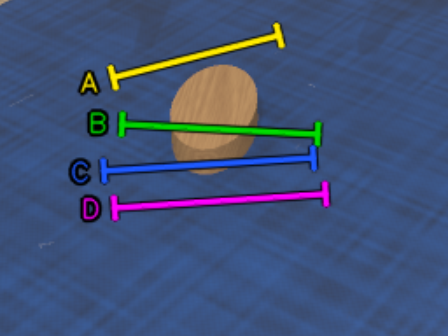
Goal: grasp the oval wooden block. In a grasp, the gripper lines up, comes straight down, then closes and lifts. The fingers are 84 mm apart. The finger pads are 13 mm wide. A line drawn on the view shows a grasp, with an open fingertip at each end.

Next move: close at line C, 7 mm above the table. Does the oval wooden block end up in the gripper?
No
